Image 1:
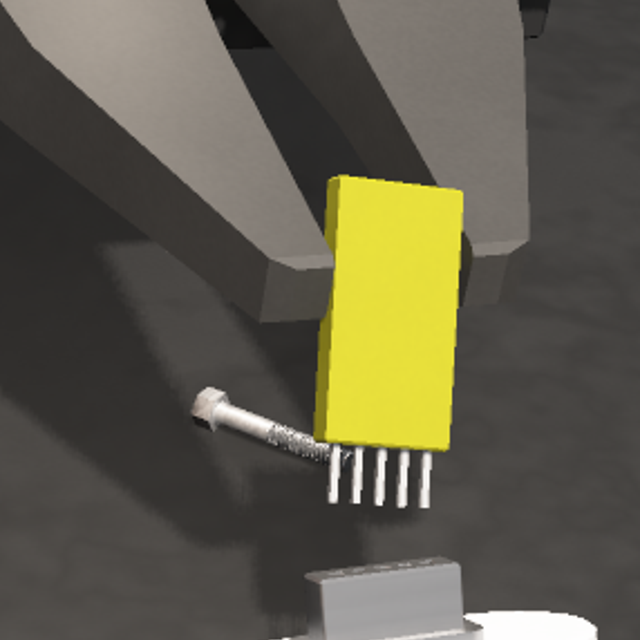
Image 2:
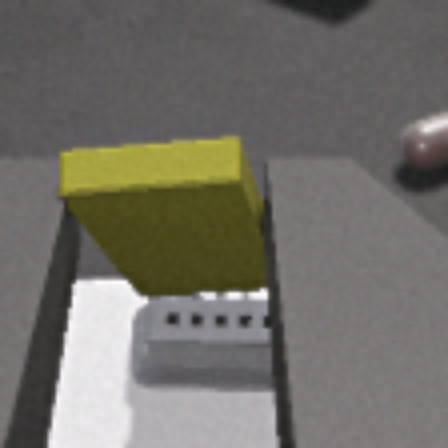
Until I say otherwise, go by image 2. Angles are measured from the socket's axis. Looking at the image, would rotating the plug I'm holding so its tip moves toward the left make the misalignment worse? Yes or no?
No
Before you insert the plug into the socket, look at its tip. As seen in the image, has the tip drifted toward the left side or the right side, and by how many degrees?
The right side, 10 degrees
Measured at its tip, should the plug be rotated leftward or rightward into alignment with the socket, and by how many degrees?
Leftward, 10°
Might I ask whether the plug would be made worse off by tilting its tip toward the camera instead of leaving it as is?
No
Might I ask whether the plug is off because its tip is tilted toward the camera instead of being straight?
No
